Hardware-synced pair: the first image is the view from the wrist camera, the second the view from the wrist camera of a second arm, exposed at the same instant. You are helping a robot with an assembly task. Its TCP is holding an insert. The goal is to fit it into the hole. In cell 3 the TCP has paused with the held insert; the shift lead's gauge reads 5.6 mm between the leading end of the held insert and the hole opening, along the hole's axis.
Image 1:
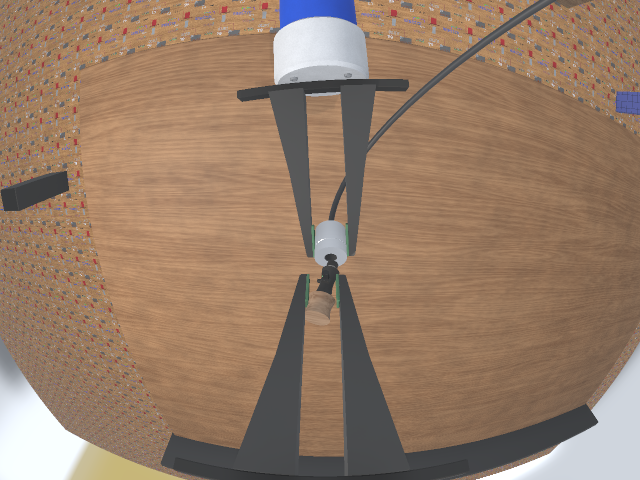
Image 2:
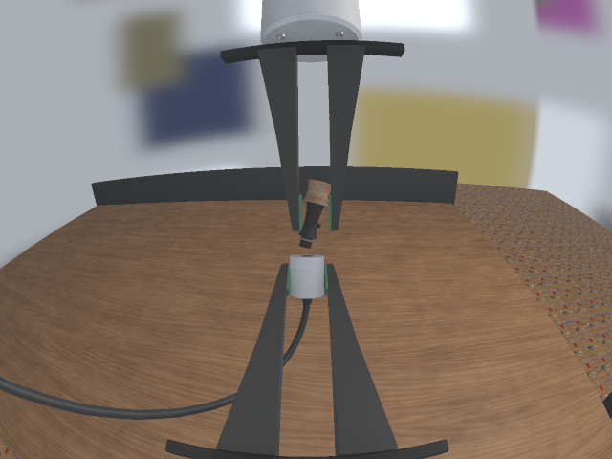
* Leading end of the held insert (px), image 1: [332, 263]
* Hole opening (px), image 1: [330, 257]
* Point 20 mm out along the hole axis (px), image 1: [331, 283]
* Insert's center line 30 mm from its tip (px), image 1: [320, 303]
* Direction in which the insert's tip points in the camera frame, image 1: [0.26, -0.70, 0.67]
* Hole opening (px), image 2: [307, 256]
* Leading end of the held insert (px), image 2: [304, 247]
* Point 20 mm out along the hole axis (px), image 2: [307, 222]
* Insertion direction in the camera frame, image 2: [0.00, 1.00, 0.00]
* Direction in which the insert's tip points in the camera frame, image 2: [-0.24, 0.97, 0.04]
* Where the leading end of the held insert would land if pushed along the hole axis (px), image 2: [304, 256]
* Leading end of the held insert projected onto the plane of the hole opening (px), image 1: [332, 256]
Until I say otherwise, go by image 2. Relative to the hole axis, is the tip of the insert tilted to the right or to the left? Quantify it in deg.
Left, 14°
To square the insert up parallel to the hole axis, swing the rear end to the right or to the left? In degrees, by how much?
Left, 14°
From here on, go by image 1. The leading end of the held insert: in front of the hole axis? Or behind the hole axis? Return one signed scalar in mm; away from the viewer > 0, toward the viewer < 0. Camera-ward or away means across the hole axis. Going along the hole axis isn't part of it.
-0.8
